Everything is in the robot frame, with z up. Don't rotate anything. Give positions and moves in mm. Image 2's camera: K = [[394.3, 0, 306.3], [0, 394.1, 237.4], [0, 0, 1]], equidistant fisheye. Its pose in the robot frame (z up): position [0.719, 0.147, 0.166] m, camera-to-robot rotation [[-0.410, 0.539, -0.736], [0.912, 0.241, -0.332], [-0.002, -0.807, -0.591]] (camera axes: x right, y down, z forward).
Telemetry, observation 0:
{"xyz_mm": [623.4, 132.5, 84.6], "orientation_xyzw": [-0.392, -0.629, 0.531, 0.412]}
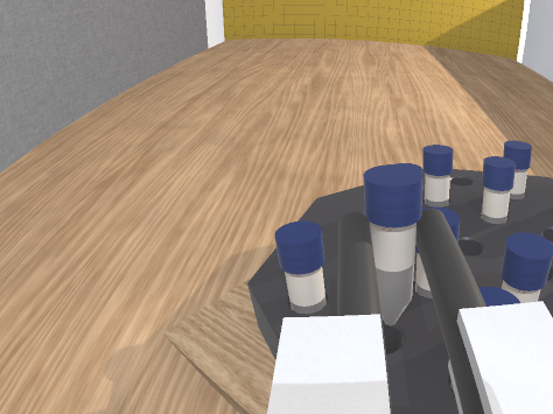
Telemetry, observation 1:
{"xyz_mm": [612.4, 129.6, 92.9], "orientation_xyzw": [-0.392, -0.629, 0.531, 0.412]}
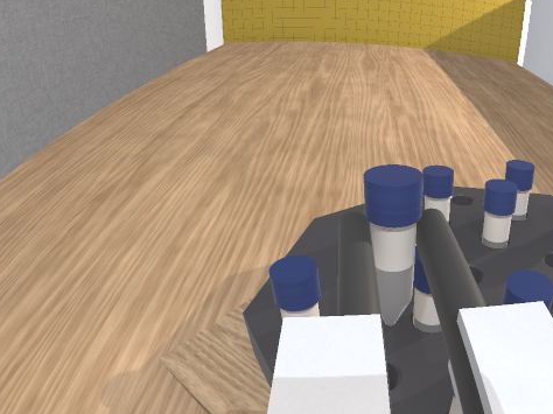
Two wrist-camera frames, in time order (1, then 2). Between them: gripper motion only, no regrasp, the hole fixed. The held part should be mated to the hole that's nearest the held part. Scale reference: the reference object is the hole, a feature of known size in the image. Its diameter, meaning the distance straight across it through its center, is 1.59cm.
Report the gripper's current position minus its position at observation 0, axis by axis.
[-11.0, -2.9, 8.3]

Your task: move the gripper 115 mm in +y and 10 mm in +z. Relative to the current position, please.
[0.0, 115.0, 10.0]

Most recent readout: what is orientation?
[-0.392, -0.629, 0.531, 0.412]
